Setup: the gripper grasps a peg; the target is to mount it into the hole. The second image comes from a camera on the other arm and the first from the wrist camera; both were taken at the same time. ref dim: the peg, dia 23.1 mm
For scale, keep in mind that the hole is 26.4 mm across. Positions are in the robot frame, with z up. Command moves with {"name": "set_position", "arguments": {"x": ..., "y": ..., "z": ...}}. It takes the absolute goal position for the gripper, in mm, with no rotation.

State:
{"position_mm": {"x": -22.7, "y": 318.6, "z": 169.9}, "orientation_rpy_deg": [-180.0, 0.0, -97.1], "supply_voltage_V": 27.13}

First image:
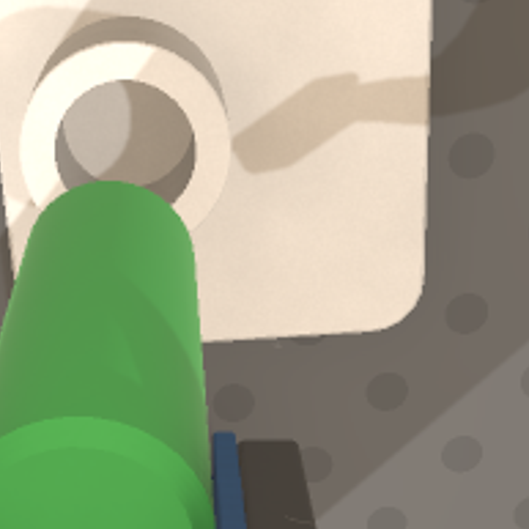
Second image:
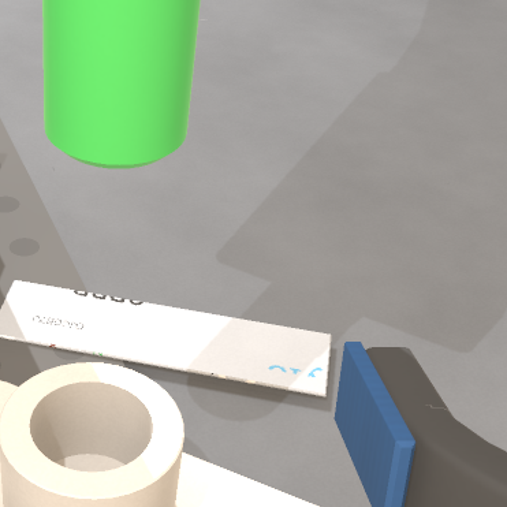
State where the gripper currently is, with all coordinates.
{"x": -22.7, "y": 318.6, "z": 169.9}
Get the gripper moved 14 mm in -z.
{"name": "set_position", "arguments": {"x": -22.7, "y": 318.6, "z": 155.9}}
